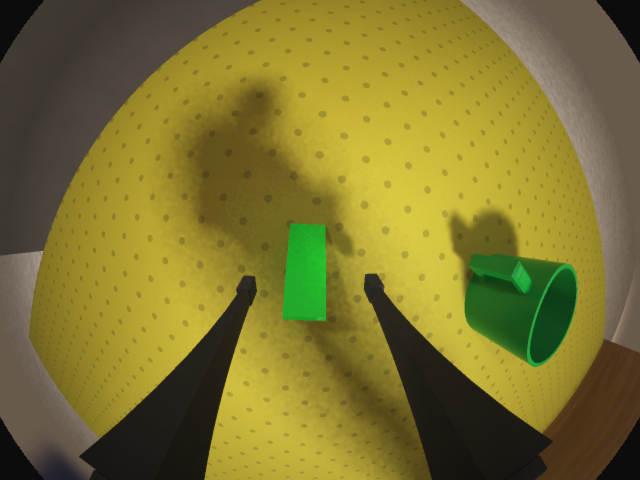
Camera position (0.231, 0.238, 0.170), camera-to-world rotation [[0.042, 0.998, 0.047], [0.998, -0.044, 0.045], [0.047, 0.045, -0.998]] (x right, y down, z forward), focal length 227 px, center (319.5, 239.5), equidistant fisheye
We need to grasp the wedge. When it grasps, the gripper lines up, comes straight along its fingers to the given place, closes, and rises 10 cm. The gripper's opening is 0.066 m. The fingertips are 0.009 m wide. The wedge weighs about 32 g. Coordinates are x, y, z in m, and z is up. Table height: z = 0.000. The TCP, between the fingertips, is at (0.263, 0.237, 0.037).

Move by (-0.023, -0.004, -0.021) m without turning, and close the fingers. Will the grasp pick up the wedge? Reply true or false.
true

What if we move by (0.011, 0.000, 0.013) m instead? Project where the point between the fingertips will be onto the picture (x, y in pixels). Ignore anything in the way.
(311, 308)

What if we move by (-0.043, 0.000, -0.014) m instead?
(307, 213)

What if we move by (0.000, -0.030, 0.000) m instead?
(260, 285)

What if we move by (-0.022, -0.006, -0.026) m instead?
(299, 245)

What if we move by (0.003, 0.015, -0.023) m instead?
(331, 279)

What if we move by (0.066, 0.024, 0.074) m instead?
(376, 456)

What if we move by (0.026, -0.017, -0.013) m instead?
(286, 317)
